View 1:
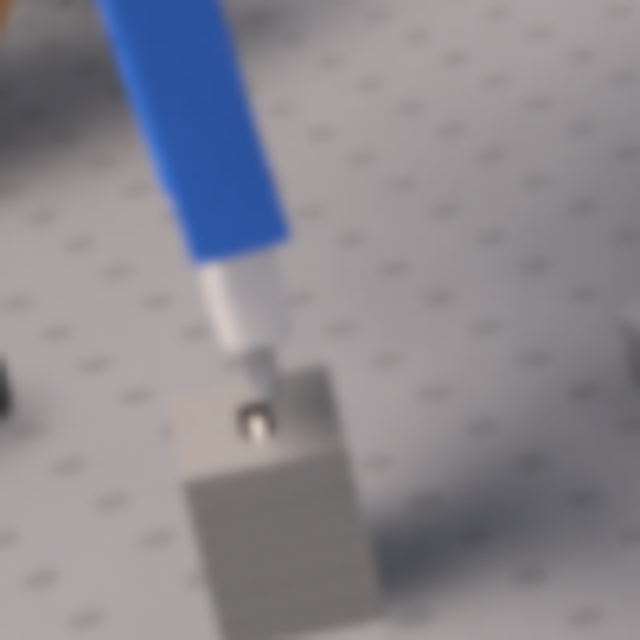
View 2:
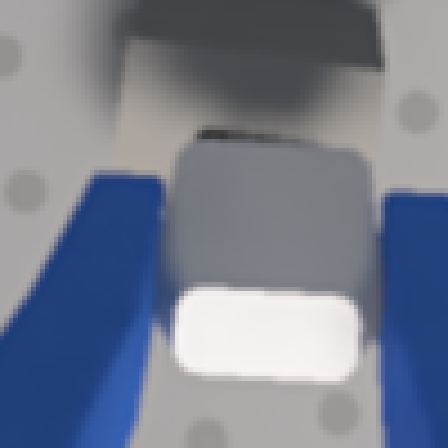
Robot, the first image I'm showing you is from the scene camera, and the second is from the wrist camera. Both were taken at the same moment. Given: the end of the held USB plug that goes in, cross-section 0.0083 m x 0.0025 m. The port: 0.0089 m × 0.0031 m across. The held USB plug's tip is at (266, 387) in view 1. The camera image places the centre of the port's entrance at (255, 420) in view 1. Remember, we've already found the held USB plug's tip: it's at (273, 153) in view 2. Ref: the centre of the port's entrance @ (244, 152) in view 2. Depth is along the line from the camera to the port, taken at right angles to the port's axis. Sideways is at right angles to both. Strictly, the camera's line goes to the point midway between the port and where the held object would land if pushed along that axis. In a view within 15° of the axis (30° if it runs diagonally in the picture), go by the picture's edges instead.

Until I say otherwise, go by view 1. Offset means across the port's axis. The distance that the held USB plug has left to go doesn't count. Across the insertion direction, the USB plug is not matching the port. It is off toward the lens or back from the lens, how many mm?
Toward the lens, 2 mm.
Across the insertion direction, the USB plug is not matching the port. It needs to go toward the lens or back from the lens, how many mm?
Back from the lens, 2 mm.
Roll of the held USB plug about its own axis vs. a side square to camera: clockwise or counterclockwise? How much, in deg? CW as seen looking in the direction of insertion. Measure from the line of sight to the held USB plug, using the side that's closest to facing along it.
Unclear from this view: somewhere between 25.0° clockwise and 9.0° counterclockwise. I'd look again from closer, or from another side.
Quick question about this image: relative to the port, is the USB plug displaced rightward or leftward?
It's displaced rightward.
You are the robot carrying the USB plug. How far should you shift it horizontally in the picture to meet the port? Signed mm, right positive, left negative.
-2 mm
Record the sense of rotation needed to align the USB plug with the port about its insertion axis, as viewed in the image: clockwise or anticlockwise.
clockwise
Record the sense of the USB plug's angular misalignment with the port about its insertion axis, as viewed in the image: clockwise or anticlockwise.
anticlockwise
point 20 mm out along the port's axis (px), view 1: (210, 232)
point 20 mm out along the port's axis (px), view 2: (236, 251)
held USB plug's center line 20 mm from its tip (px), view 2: (269, 254)
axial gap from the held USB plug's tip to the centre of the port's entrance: 4 mm
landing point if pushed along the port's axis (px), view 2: (274, 135)
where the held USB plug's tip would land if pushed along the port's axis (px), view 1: (275, 426)
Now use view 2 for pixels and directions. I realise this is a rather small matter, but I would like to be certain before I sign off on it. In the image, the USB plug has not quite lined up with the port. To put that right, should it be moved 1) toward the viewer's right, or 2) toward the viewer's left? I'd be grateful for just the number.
2
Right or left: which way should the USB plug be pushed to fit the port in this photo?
It should be pushed to the left.
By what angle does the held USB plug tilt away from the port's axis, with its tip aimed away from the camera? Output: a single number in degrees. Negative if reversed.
0.2
